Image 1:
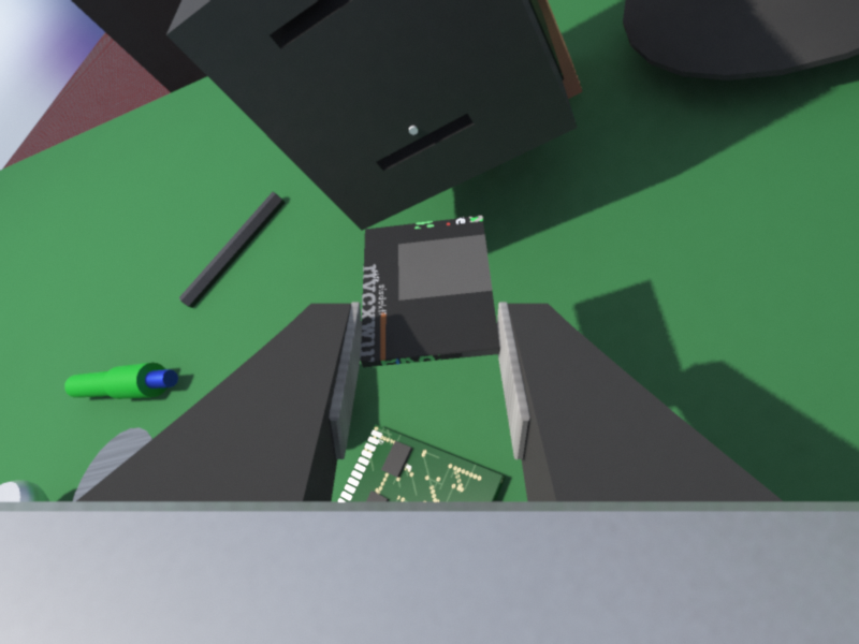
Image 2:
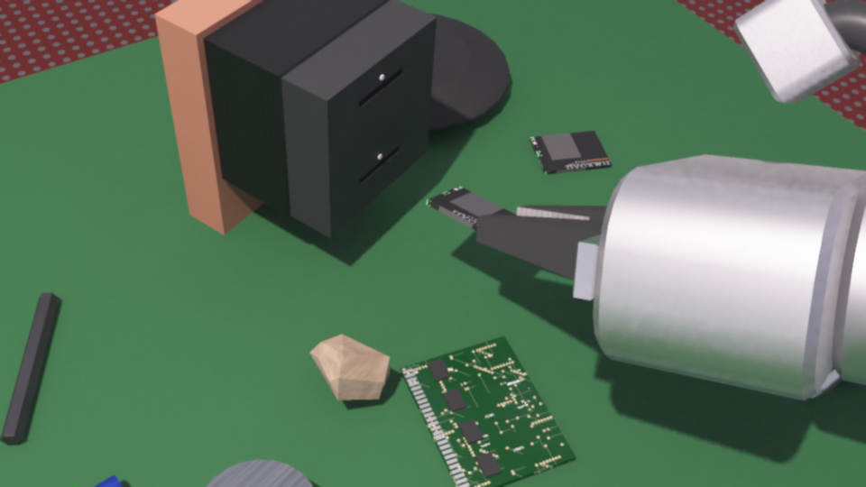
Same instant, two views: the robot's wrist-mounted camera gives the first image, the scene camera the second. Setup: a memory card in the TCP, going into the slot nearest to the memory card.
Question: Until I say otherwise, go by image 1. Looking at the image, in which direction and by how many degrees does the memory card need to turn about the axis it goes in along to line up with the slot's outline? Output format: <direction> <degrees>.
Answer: counterclockwise 24
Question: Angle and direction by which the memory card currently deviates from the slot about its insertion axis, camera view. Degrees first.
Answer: 24° clockwise
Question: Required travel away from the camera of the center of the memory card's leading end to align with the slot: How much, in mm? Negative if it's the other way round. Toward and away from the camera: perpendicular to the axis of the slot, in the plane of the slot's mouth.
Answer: 1.7
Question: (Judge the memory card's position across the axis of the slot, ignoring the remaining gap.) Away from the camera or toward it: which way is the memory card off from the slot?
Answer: toward
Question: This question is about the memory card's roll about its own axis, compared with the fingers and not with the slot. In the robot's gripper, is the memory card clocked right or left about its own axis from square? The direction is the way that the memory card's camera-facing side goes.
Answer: Left
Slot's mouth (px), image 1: (423, 143)
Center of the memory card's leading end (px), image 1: (423, 225)
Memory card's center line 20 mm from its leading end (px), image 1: (427, 302)
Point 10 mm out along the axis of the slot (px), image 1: (424, 171)
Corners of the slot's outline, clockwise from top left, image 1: (375, 161), (467, 113), (474, 124), (383, 171)
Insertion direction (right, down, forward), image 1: [-0.04, -0.81, 0.58]
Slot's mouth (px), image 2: (379, 165)
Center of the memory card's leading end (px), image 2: (442, 194)
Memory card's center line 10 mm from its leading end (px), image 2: (465, 206)
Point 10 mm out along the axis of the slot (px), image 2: (401, 176)
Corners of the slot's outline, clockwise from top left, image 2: (358, 180), (399, 144), (399, 151), (358, 186)
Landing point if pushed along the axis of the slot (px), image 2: (379, 161)
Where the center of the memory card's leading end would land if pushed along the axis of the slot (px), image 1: (419, 137)
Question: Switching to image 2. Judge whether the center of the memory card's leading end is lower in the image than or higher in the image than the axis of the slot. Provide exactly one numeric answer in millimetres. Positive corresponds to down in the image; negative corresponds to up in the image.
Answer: -1.3
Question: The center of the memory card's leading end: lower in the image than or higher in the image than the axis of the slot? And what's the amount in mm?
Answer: 1.3 mm higher
